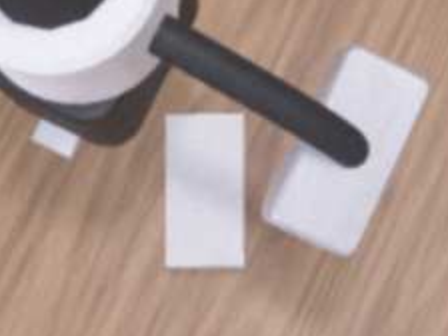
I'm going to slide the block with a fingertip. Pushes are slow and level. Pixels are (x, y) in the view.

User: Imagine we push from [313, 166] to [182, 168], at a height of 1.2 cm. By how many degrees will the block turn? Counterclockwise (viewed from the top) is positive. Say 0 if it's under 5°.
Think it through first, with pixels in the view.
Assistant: In the view, it goes mostly left.
The center of mass is at [206, 192].
The push's line passes above the center of mass.
Pushing left, above the center of mass, turns it counterclockwise.
Answer: 39
